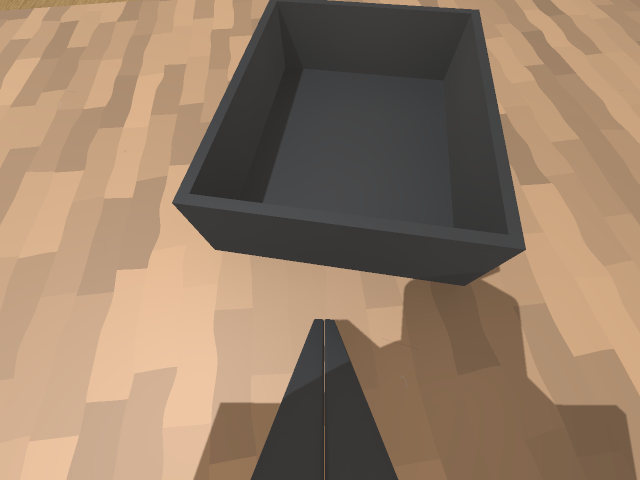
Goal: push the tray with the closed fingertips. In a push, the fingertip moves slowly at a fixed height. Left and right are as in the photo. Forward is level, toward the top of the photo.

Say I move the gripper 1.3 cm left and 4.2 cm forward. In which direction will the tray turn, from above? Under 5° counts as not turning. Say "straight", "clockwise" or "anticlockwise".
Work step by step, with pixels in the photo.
The push goes from (324, 337) to (290, 225).
In the photo, it goes mostly up.
The center of mass is at (353, 132). Projected to the push's height, it's at (353, 137).
The push's line passes left of the center of mass.
Pushing up, left of the center of mass, turns it clockwise.
Answer: clockwise

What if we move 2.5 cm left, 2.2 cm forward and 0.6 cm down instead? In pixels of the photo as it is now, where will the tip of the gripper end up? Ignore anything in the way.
(259, 279)

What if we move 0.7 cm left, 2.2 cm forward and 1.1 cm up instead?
(303, 261)

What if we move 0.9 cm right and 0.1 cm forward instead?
(350, 333)
